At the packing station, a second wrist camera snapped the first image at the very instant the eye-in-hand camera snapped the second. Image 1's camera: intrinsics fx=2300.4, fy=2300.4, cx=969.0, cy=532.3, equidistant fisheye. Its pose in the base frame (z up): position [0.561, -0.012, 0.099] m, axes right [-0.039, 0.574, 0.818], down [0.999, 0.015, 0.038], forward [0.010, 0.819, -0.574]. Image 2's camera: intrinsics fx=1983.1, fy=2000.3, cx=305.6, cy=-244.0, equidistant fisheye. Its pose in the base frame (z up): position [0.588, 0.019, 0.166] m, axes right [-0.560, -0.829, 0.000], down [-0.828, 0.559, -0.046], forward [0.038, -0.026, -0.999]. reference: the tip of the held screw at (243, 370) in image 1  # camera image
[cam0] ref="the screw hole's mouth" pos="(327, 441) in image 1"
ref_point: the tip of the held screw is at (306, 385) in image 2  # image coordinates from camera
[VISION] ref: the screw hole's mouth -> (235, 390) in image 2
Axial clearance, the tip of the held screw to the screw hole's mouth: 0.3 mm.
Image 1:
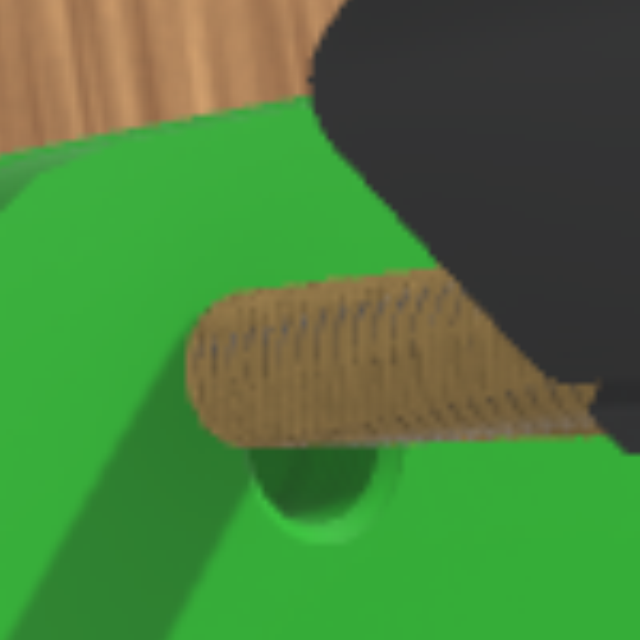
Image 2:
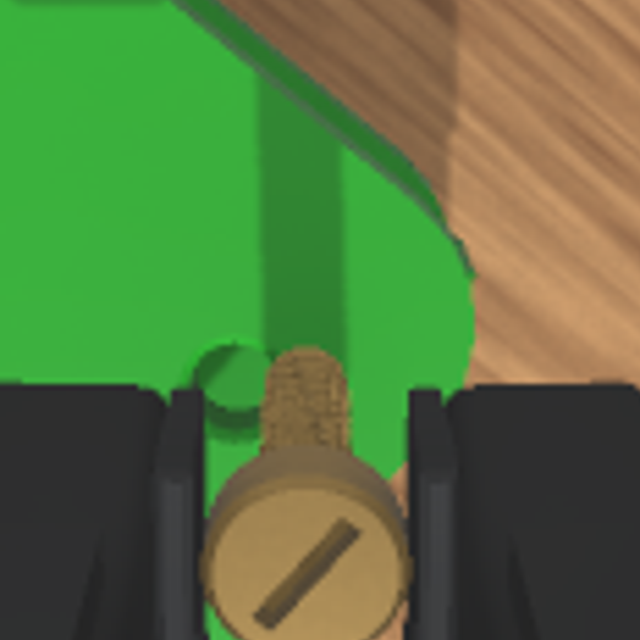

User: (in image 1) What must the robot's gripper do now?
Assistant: Tilt the held screw's tail end 2 degrees toward the bottom of the picture, pivoting on its tip. Shift the held screw 2.7 mm toward the bottom of the picture and 4.3 mm to the far side. Then guide it straight in.
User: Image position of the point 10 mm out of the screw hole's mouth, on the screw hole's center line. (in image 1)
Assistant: (504, 444)
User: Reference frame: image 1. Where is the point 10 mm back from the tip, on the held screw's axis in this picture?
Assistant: (425, 356)
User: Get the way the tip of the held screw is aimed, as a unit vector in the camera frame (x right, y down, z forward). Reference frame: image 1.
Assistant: [-0.83, 0.00, 0.55]
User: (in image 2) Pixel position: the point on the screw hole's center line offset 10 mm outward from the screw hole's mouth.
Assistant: (229, 430)
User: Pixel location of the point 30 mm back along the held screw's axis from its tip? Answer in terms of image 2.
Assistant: (306, 548)
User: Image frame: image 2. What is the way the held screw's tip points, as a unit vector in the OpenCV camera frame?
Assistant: [0.00, 0.00, 1.00]
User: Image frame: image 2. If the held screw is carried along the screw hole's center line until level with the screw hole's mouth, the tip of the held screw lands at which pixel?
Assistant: (306, 384)
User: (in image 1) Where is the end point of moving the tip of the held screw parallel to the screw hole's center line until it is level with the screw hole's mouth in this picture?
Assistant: (239, 370)
